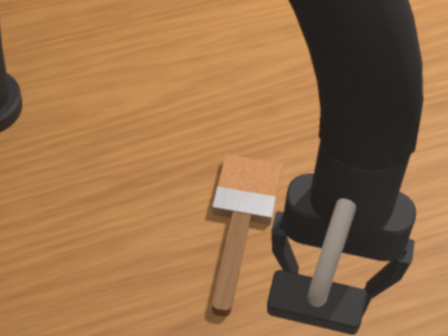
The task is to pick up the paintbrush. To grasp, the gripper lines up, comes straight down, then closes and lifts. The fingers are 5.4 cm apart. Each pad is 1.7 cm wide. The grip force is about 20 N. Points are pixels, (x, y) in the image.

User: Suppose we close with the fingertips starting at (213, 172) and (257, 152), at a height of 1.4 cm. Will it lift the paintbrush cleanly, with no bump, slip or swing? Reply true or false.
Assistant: false
